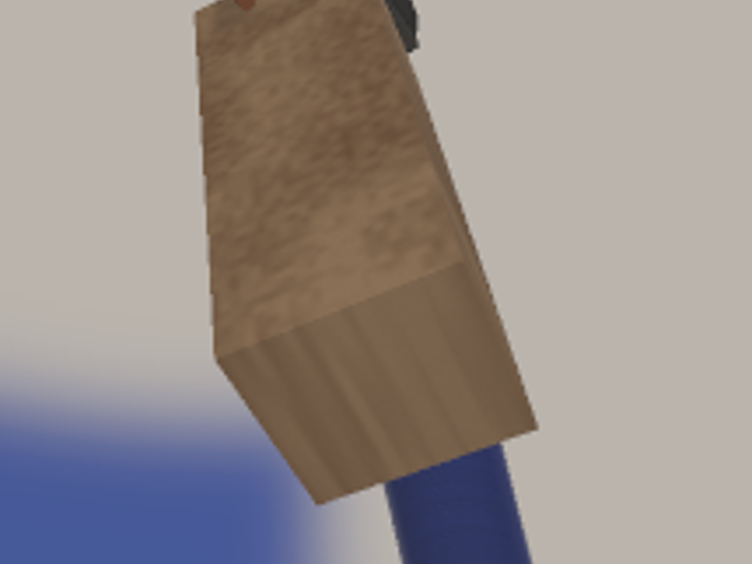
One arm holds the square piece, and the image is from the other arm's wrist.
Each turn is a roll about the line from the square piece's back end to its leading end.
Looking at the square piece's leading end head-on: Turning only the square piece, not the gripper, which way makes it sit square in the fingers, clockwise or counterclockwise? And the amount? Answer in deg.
counterclockwise, 11 degrees
